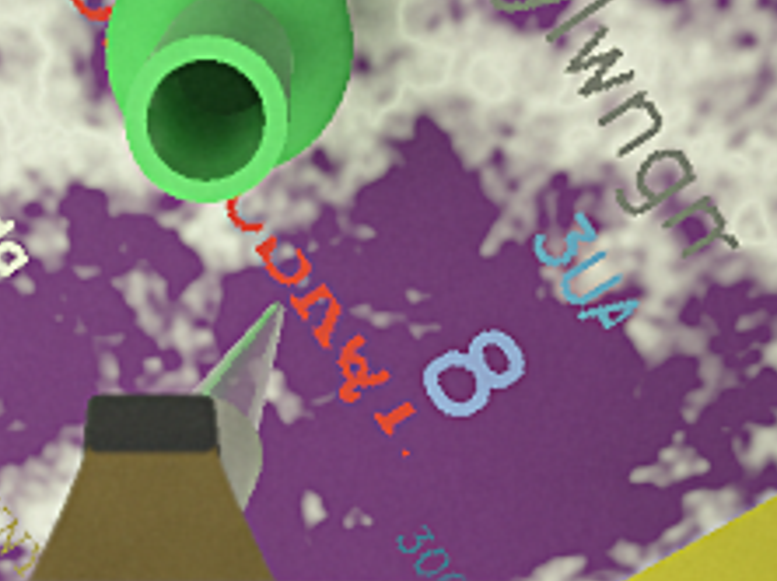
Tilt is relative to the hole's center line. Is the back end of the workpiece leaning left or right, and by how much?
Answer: Left, 8°
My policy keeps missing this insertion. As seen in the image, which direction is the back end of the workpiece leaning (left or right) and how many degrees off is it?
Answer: Left, 8 degrees
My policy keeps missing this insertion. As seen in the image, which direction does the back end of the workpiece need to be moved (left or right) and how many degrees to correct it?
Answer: Right, 8 degrees
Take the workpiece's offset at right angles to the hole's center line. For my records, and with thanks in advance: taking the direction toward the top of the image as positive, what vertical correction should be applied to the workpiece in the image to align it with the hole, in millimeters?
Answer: +27 mm
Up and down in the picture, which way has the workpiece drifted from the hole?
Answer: Down
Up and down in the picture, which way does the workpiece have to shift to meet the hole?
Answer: Up
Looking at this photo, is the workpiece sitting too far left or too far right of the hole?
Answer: It's sitting too far right.
